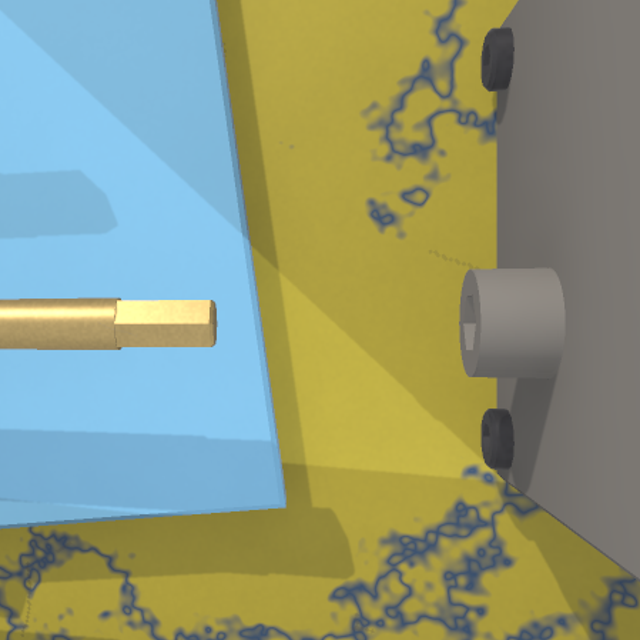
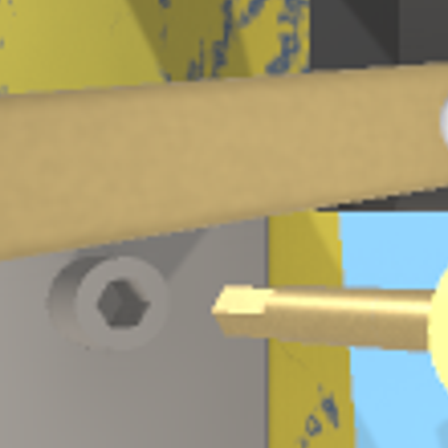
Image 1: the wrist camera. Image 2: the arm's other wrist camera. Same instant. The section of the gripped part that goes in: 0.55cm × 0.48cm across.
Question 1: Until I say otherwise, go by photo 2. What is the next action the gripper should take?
It's lined up and straight, so guide it straight in.
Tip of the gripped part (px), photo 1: [215, 323]
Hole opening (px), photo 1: [469, 323]
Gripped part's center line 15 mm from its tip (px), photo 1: [74, 324]
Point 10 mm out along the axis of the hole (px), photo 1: [357, 323]
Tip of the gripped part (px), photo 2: [236, 310]
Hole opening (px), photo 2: [123, 303]
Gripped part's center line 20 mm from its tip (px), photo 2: [347, 316]
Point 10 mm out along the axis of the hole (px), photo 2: [168, 306]
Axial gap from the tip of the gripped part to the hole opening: 24 mm
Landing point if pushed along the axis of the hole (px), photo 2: [123, 303]
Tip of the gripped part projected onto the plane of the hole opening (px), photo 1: [469, 323]
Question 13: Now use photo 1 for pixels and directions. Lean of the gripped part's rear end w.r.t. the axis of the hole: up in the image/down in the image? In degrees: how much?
0°
